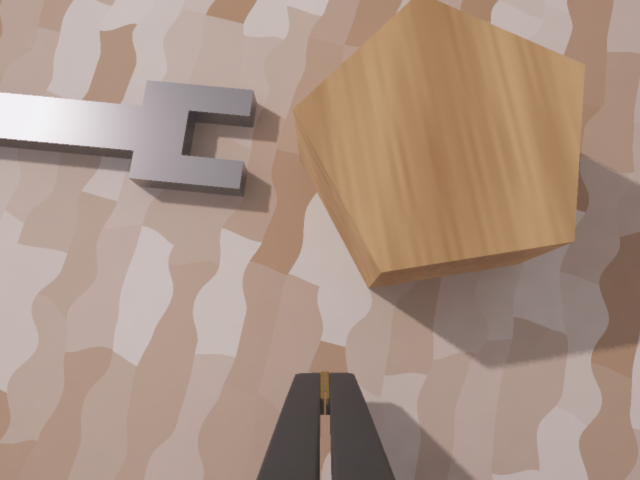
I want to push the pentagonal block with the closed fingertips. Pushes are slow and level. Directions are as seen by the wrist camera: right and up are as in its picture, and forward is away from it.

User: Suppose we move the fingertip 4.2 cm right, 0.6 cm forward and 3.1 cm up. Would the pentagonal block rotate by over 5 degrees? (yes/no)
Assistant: yes
